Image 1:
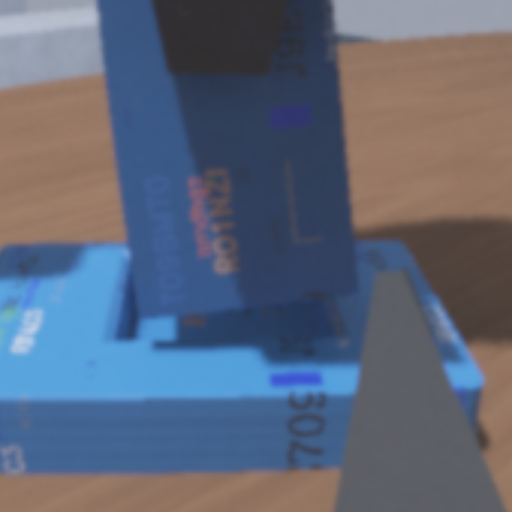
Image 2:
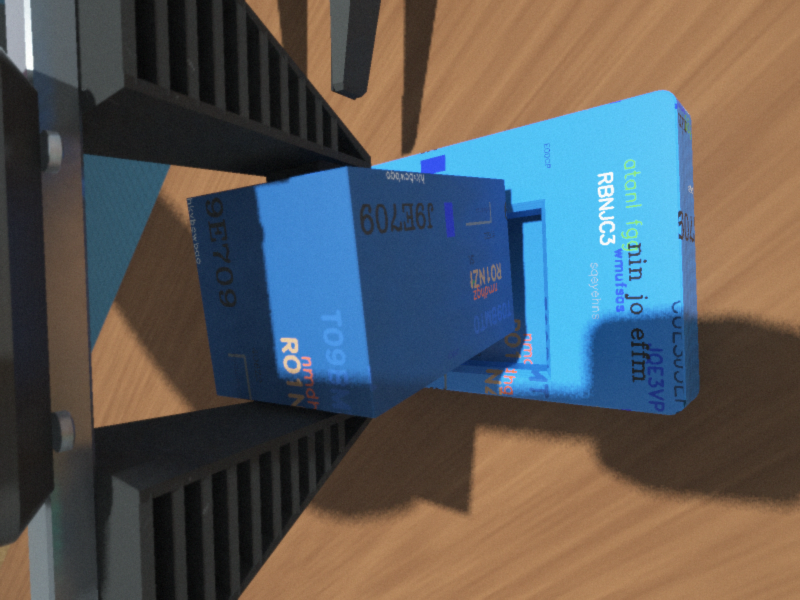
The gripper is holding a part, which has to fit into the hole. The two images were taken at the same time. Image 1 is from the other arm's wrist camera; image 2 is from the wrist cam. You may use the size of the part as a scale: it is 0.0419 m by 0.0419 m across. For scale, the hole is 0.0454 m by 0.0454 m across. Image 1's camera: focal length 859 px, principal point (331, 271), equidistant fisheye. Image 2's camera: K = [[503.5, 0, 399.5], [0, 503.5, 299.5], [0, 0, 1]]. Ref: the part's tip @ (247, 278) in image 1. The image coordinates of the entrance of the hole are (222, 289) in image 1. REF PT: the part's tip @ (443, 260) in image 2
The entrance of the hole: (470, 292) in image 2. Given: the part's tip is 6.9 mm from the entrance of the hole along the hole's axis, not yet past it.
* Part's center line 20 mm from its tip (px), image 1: (235, 185)
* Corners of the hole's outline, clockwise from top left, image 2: (409, 226), (538, 207), (543, 372), (414, 362)
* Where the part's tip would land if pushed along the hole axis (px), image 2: (455, 260)
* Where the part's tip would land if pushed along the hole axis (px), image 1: (246, 307)
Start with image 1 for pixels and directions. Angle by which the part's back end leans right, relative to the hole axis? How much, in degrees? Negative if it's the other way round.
-7
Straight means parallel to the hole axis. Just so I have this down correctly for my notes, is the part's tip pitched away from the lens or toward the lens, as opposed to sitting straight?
Toward
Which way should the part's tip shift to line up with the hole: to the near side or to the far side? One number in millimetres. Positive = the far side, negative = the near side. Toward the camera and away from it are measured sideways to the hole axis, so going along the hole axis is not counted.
9.7
